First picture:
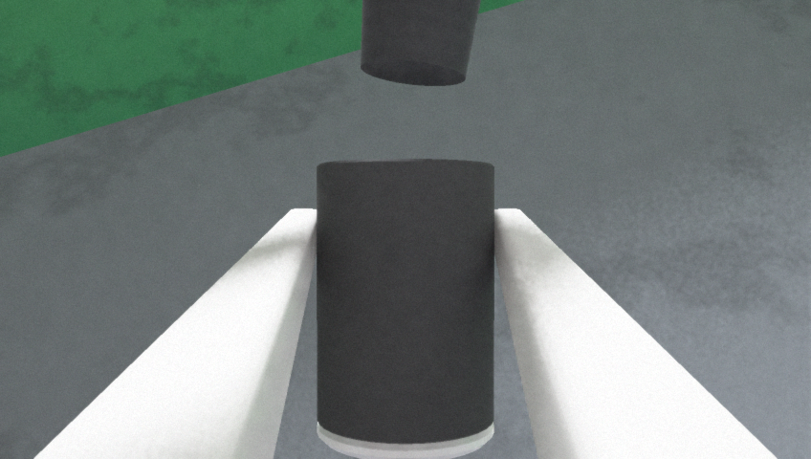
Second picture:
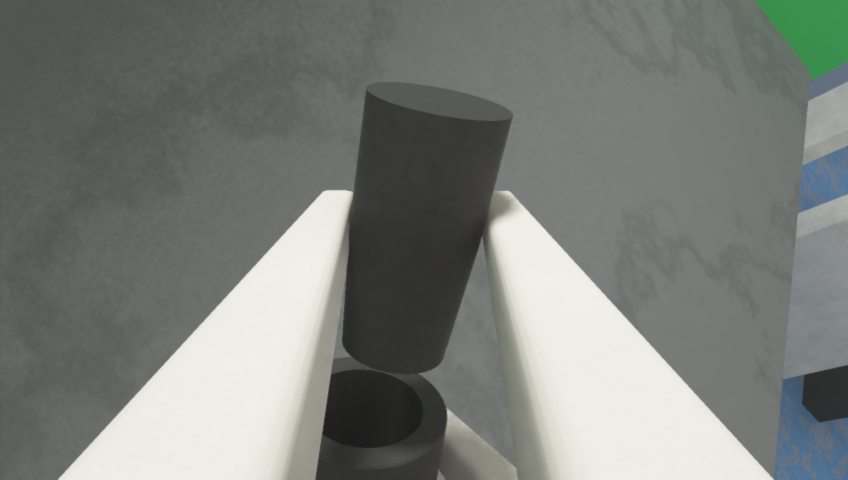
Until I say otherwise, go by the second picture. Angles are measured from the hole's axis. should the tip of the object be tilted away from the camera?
yes
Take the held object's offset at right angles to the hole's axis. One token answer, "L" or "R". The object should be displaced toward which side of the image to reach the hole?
L
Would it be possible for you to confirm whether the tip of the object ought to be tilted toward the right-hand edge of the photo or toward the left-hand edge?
It ought to be tilted toward the right-hand edge.
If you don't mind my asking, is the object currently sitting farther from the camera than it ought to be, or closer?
closer
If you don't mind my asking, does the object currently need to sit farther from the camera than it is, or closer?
farther
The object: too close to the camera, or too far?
Too close
